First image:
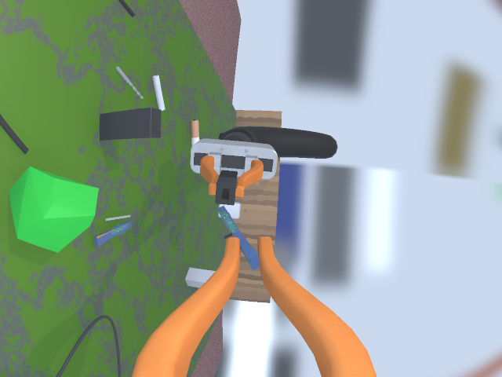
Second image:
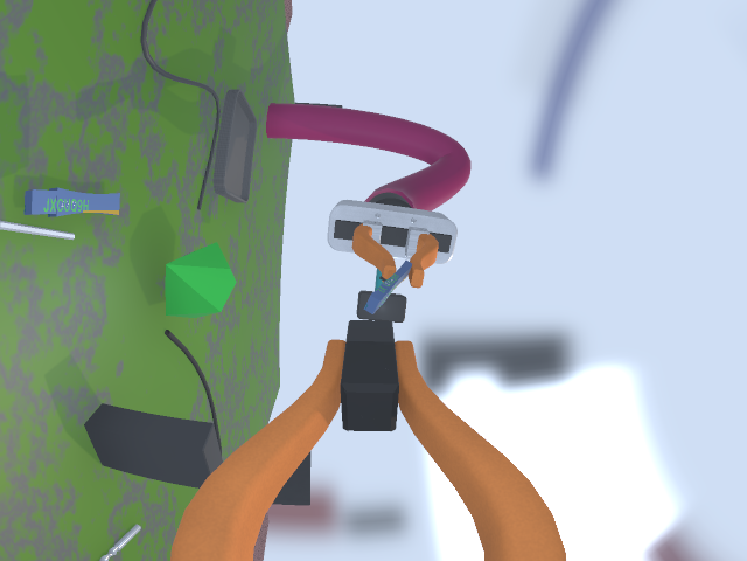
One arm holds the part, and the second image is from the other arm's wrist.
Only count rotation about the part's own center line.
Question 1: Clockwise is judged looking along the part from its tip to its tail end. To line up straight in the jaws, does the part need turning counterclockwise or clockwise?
Counterclockwise
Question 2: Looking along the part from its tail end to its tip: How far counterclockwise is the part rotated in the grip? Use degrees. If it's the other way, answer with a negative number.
18
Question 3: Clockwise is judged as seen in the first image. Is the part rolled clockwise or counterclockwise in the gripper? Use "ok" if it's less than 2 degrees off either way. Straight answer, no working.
Counterclockwise
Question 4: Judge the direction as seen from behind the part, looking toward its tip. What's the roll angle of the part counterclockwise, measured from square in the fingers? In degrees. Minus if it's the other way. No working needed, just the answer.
18
